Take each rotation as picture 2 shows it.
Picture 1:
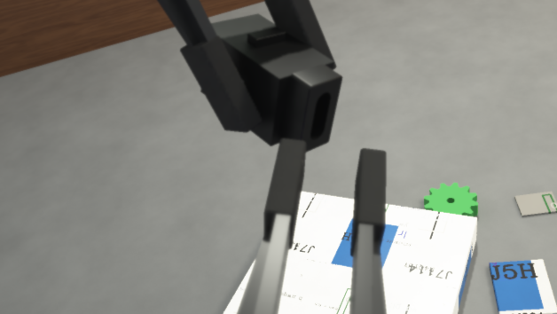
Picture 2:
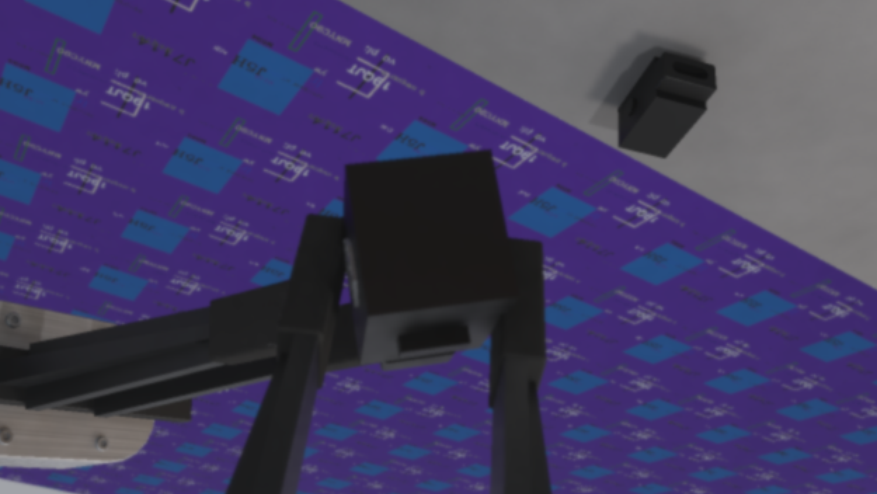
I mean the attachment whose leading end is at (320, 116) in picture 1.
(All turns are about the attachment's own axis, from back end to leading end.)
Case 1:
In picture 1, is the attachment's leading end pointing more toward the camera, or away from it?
toward
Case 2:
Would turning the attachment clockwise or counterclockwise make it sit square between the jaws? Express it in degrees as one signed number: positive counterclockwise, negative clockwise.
-16
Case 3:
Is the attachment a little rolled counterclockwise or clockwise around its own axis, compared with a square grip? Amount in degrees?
counterclockwise, 16°
